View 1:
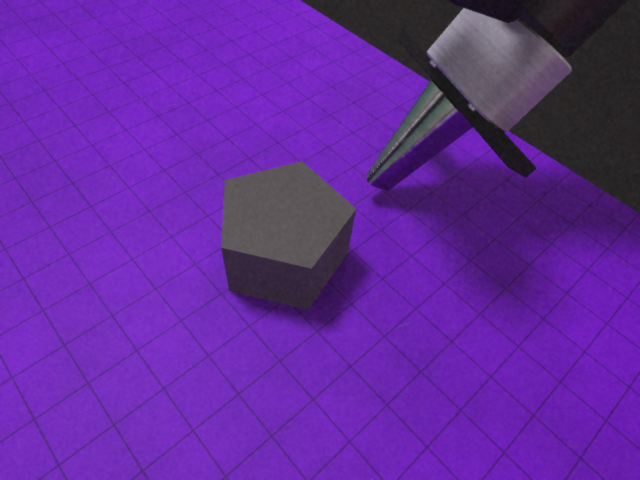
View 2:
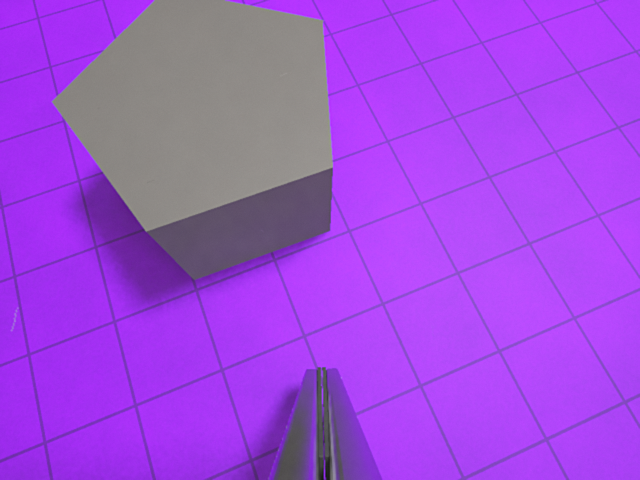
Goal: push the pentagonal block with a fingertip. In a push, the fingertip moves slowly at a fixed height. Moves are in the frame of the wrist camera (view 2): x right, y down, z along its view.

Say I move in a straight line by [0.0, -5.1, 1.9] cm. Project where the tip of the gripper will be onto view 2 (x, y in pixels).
[323, 175]

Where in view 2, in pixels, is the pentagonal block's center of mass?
[221, 139]

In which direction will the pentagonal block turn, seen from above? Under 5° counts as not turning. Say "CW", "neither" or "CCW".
CCW

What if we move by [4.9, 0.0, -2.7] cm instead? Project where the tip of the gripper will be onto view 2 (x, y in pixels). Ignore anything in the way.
[629, 456]
